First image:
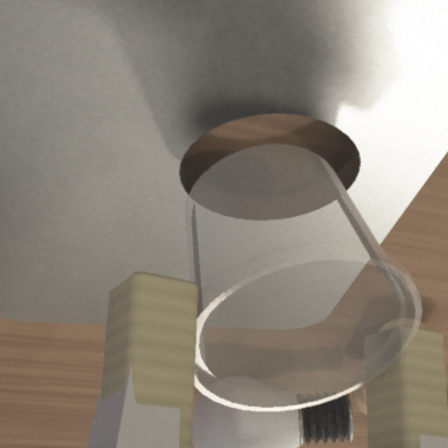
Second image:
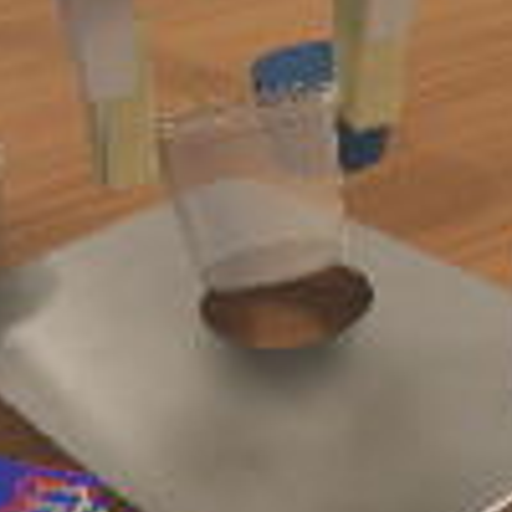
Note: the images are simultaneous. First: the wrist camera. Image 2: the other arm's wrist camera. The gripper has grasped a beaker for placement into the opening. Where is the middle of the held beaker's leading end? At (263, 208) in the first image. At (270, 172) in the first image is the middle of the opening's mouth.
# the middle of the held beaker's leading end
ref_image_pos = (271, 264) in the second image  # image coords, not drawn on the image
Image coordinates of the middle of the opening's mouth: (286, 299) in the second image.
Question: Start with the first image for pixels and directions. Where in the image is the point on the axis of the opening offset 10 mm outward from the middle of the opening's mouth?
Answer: (275, 221)
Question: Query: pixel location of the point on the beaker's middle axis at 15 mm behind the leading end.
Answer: (283, 272)
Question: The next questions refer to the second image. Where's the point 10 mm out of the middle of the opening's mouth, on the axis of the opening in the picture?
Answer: (281, 250)
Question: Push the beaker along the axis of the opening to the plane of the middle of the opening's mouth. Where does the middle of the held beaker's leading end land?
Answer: (275, 302)
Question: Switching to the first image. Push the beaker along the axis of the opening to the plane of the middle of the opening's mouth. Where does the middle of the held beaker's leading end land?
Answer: (260, 169)
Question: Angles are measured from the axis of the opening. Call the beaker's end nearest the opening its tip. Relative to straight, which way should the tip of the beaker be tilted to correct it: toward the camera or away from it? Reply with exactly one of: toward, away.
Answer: toward
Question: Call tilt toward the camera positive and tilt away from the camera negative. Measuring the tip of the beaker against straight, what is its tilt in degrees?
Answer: -14.0°
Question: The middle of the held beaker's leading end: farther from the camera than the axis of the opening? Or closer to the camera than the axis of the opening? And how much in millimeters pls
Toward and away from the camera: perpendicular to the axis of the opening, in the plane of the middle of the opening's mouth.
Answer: 1.1 mm closer
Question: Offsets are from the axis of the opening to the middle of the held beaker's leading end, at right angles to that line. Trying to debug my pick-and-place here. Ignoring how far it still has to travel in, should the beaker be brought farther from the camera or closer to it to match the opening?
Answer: Farther
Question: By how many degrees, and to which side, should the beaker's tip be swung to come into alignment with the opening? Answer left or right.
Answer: 9.0 degrees, right
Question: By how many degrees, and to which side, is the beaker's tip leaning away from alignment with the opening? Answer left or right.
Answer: 9.0 degrees, left
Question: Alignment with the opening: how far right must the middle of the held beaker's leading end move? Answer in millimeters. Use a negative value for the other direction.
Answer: 1.7
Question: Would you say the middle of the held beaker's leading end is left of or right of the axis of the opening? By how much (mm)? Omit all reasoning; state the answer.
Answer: 1.7 mm left
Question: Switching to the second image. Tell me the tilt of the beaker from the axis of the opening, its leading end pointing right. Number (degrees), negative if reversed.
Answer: 5.5
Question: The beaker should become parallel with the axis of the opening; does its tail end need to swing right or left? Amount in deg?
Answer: 5.5° right
